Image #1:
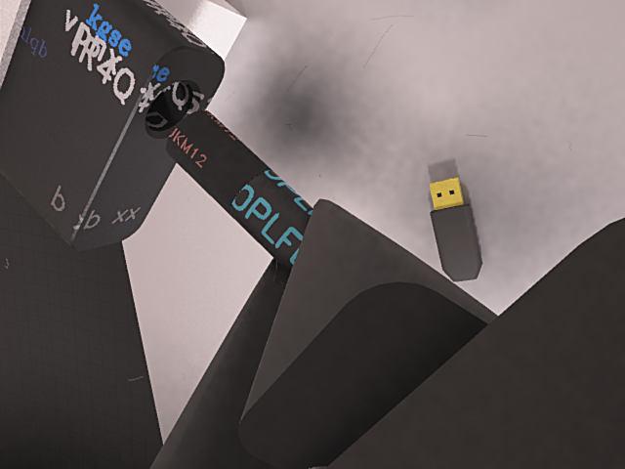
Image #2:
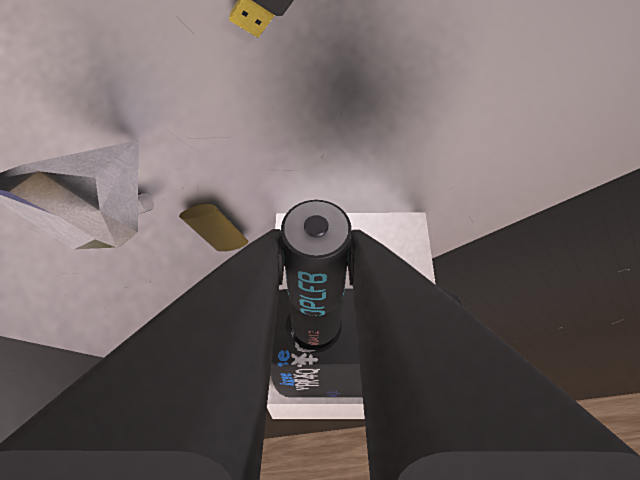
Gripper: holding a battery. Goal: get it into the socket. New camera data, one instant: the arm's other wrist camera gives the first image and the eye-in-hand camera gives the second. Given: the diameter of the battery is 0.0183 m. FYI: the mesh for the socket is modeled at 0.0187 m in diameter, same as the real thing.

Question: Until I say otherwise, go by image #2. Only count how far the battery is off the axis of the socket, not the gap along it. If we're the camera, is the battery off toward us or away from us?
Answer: toward us

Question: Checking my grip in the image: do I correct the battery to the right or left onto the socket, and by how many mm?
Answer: Left, 0.9 mm

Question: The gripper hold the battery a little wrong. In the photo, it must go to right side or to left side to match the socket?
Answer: Left side

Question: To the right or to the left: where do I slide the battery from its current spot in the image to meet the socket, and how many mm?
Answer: To the left, 0.9 mm
